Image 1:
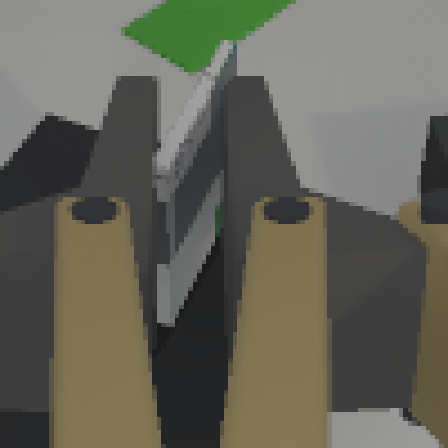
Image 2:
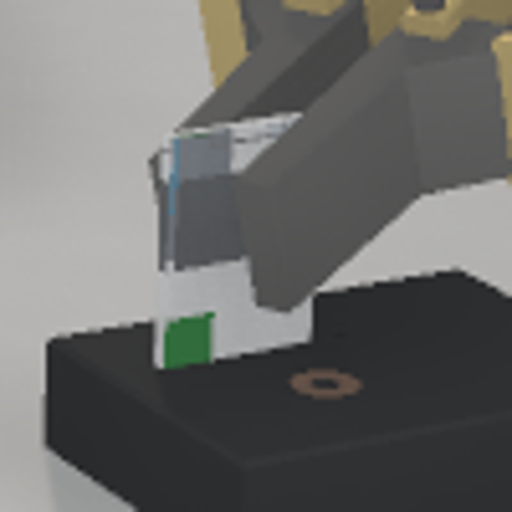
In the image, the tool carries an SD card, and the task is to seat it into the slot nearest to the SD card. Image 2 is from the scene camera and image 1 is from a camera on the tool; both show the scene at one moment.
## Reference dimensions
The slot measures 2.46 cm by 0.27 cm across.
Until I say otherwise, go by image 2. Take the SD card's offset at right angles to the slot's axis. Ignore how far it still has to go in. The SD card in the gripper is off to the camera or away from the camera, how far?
To the camera, 3.4 mm.
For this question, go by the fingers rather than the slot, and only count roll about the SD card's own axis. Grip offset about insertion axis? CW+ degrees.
+21°
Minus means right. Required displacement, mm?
-4.2 mm
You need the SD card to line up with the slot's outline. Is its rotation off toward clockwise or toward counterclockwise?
It's off toward counterclockwise.
